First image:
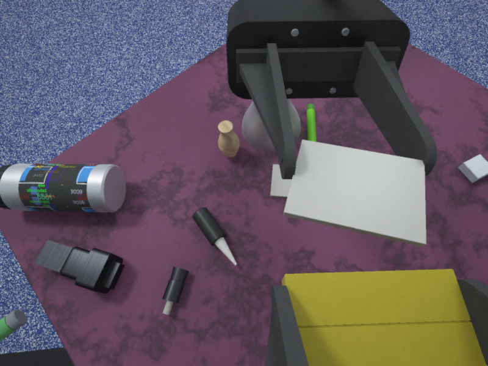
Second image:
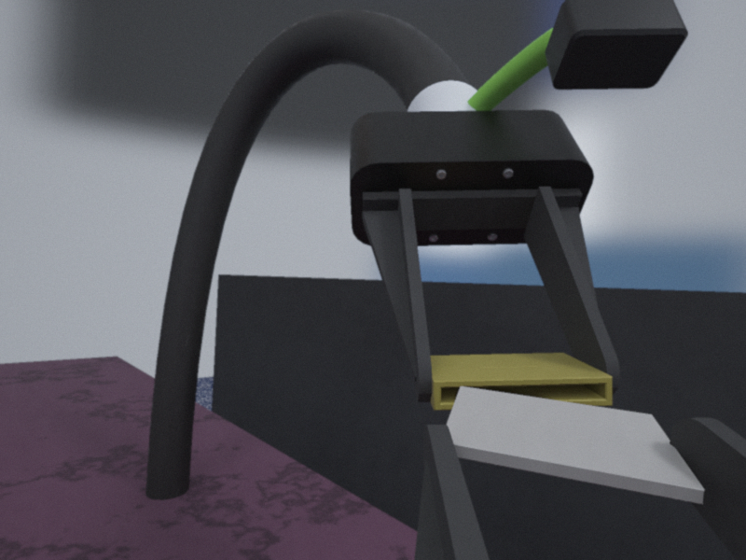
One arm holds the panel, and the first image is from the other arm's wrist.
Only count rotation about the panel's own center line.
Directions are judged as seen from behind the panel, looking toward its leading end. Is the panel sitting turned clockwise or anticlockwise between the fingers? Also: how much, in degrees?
clockwise, 4°
